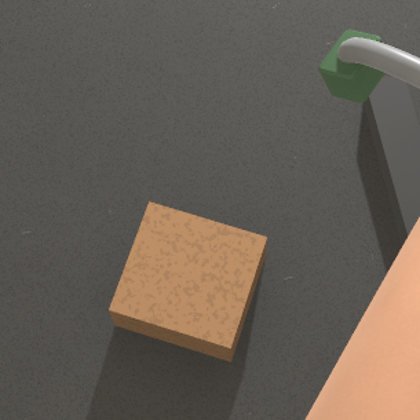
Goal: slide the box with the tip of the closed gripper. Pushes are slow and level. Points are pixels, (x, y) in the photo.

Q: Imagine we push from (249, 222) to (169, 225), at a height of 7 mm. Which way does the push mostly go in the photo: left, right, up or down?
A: left

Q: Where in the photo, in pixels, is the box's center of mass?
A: (190, 281)

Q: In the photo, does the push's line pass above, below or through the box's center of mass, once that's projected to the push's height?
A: Above it

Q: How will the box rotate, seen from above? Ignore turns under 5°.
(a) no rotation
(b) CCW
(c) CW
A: b
